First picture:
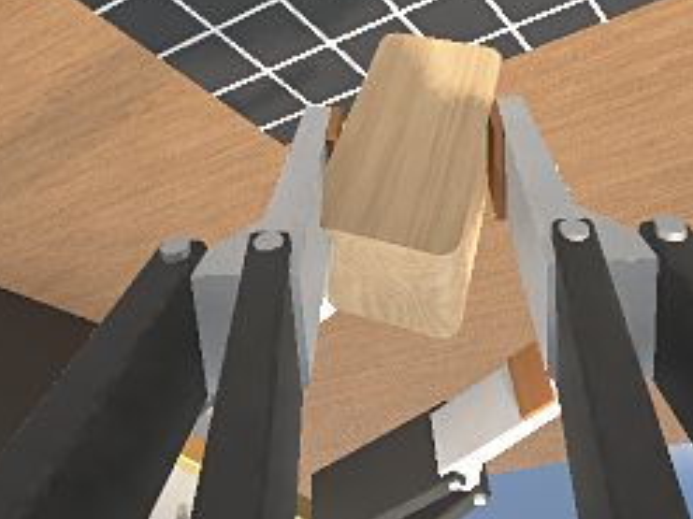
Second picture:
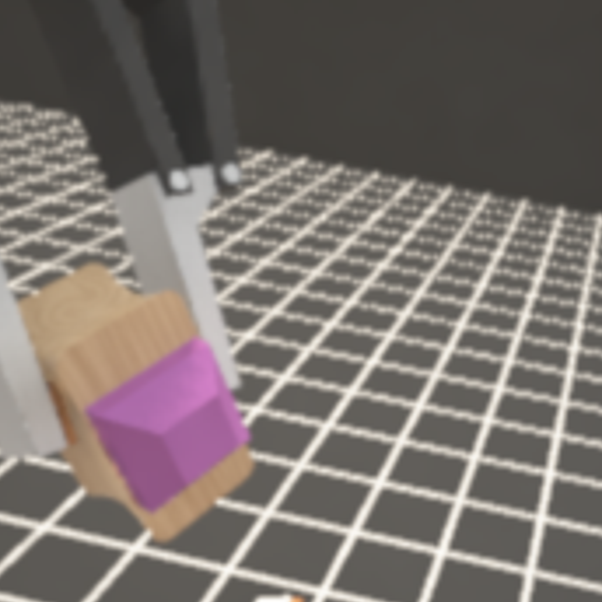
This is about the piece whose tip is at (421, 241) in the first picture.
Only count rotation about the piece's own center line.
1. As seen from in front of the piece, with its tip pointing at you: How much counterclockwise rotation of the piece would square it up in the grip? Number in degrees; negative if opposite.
-17
